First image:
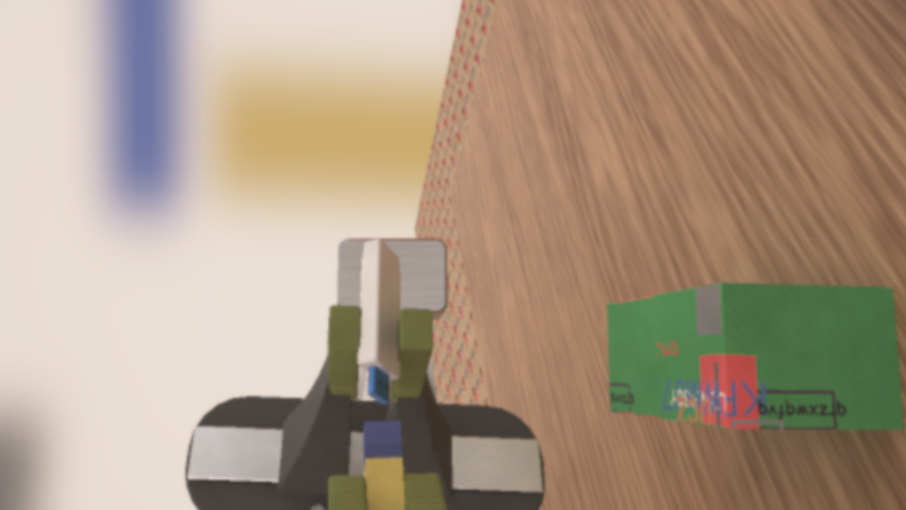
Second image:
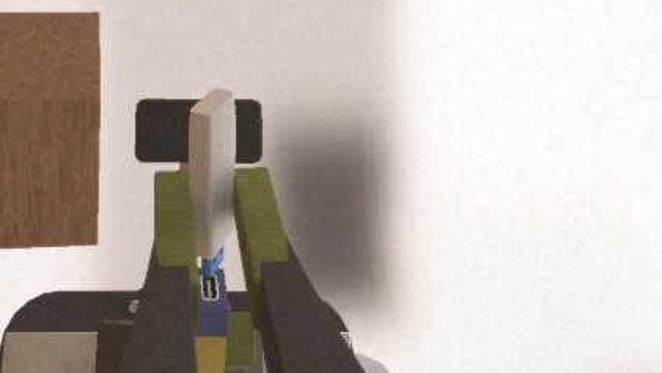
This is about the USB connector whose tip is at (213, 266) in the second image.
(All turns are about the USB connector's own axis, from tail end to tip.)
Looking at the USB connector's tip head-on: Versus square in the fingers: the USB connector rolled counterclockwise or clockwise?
Counterclockwise

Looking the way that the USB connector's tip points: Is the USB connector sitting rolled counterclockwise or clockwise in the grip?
Clockwise

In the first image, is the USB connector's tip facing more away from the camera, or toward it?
Toward

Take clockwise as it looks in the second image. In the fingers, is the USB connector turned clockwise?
Yes
